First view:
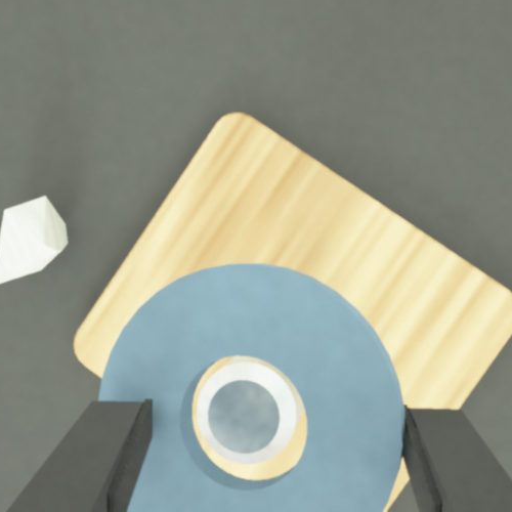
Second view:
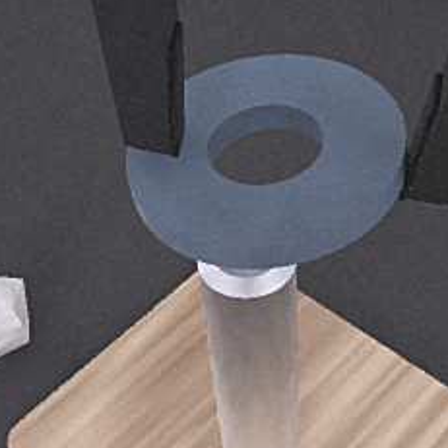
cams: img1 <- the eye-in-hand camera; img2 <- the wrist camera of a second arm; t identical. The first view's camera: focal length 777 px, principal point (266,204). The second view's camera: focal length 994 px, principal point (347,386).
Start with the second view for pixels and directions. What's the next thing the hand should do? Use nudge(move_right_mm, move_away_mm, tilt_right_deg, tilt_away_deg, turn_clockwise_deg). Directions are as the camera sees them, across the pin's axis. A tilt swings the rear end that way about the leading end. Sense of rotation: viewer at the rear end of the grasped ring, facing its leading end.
nudge(-3.9, -2.7, 7, -1, 0)
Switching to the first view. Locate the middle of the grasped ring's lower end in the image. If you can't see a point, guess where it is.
(252,415)
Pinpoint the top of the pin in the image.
(243,416)
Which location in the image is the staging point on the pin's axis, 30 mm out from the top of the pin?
(189,487)
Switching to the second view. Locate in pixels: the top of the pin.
(246,250)
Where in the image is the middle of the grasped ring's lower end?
(269,167)
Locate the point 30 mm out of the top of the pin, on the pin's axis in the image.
(232,77)
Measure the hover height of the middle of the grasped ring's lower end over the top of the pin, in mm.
13.1
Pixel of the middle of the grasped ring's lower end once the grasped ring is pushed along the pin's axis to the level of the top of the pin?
(272,234)
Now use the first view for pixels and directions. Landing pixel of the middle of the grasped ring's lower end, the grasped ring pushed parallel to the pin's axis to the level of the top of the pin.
(268,392)
